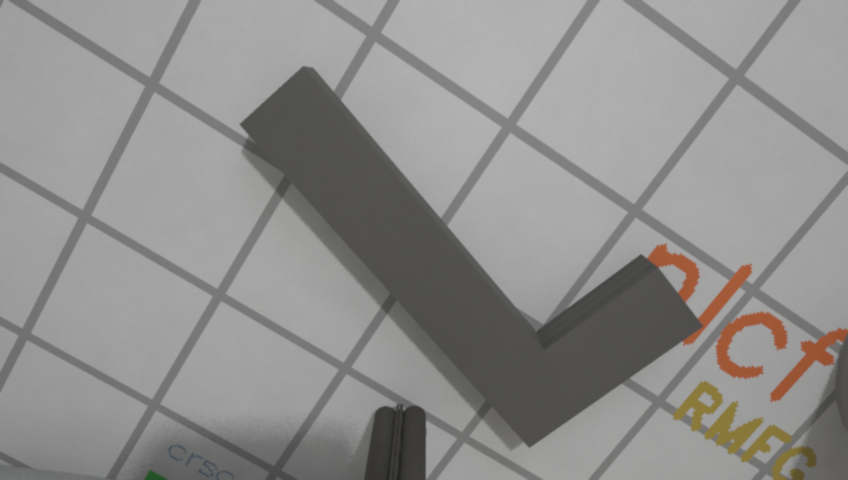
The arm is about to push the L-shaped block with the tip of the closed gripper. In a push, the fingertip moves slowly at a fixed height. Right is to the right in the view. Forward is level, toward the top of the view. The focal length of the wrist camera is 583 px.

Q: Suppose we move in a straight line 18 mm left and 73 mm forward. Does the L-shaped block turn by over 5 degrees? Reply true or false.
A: true
